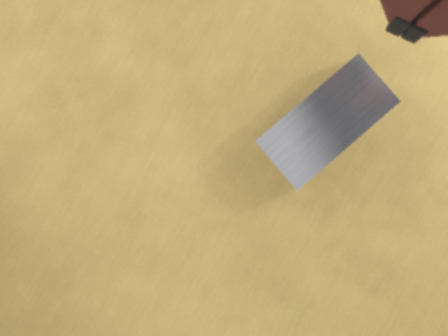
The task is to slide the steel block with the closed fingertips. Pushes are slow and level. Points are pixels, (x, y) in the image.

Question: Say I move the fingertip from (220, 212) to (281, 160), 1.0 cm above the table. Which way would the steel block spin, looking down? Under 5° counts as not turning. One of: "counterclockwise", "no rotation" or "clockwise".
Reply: no rotation
